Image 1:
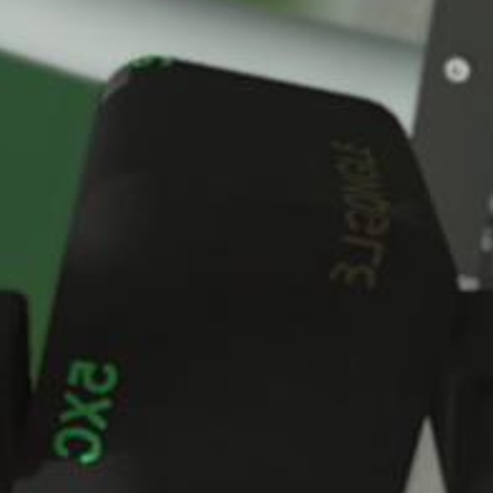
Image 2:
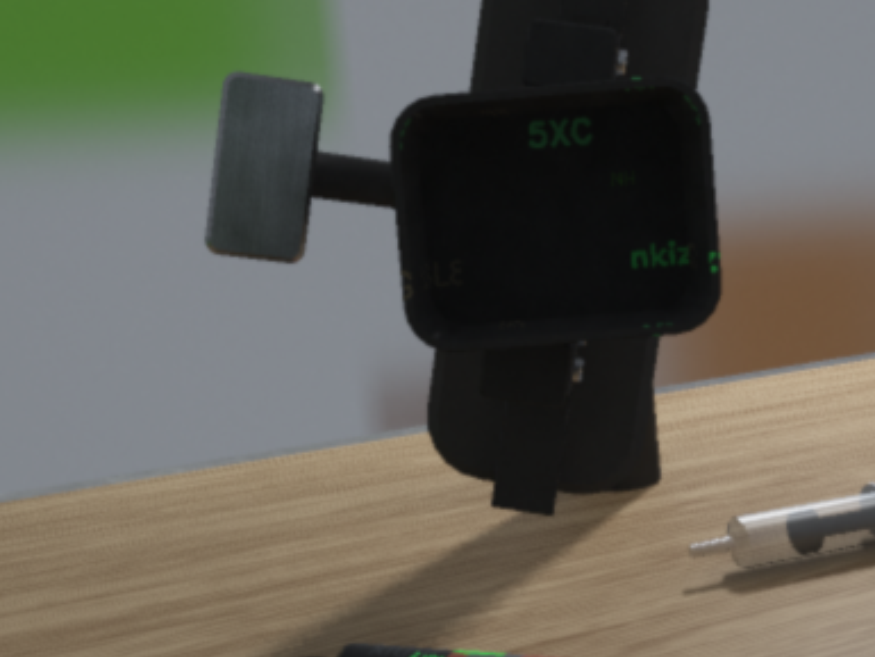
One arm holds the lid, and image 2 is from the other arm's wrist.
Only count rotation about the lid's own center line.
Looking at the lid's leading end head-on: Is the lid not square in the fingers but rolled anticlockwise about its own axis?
Yes

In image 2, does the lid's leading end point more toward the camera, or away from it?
Toward

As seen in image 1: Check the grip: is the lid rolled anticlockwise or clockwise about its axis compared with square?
Clockwise
